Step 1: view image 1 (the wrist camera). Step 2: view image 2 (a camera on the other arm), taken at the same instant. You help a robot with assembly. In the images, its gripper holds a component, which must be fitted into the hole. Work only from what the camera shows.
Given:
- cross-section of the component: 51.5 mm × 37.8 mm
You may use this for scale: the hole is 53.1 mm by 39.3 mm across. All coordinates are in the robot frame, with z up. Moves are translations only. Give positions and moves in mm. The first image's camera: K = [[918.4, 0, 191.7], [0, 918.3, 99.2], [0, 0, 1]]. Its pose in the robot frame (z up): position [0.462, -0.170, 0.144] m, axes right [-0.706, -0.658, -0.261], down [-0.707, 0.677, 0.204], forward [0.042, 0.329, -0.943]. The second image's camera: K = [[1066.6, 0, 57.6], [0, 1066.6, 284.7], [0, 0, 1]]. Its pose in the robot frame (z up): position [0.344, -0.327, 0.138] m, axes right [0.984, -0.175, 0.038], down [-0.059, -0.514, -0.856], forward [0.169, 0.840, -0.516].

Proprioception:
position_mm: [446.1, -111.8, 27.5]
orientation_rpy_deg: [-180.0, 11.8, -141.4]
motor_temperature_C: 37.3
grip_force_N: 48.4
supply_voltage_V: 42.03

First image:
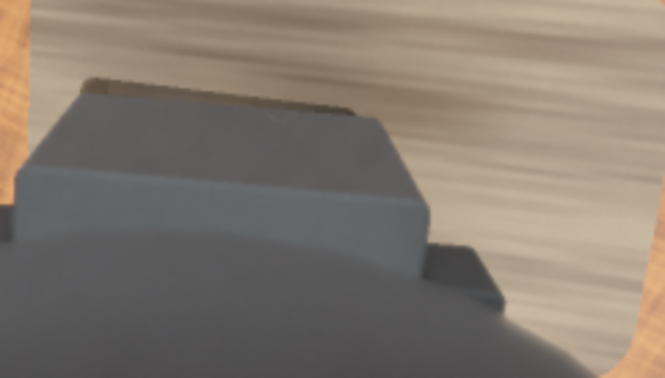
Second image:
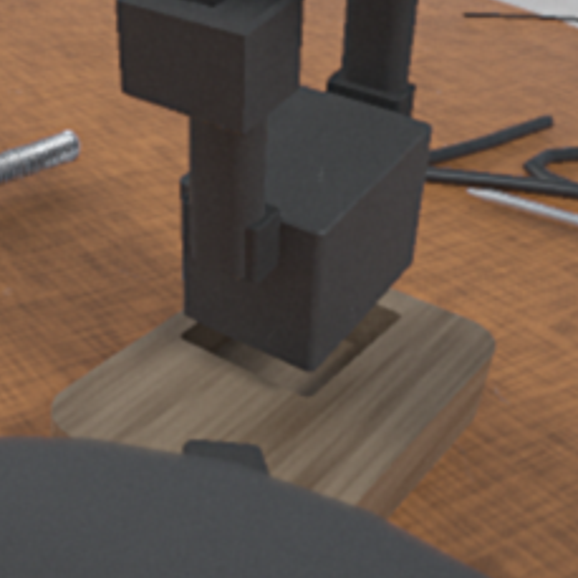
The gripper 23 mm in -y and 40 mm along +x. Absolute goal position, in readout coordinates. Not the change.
[486.1, -134.8, 27.5]

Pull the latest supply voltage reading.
42.03 V
